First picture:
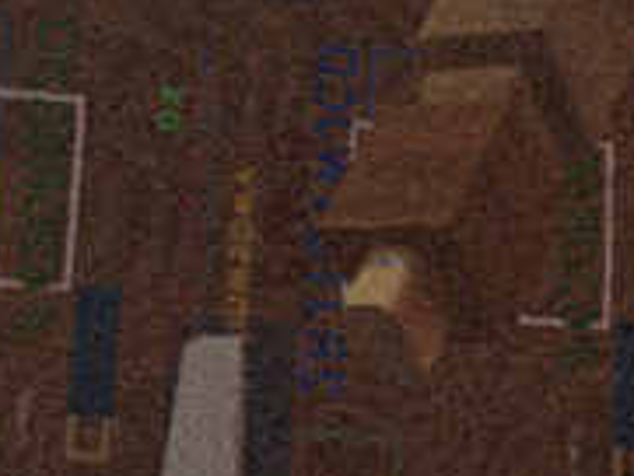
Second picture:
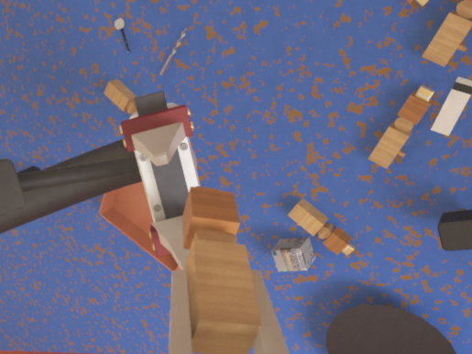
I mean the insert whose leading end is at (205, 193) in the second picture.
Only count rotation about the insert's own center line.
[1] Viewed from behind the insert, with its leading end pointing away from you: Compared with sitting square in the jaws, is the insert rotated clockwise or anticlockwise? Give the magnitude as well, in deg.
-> Clockwise, 10°
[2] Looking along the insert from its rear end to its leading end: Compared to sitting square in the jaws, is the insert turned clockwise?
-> Yes
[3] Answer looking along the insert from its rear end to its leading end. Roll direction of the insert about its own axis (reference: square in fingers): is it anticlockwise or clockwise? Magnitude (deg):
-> Clockwise, 10°
